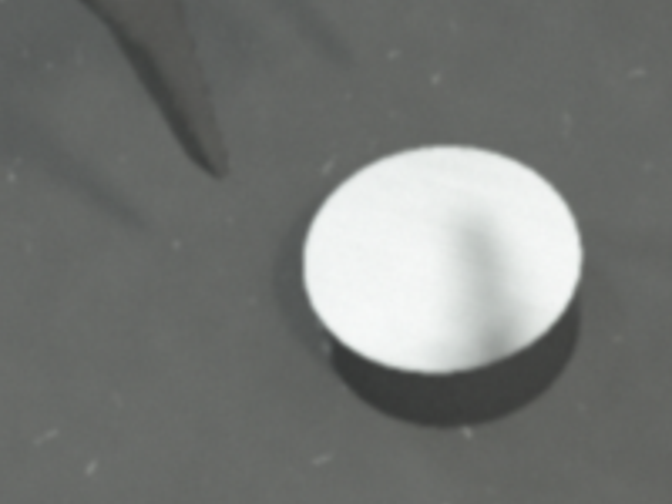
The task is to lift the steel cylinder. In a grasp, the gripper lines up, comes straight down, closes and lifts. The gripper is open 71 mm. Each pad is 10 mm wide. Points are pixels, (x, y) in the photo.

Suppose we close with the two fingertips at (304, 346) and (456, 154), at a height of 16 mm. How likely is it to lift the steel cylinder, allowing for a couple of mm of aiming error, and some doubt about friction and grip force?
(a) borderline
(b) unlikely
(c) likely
a
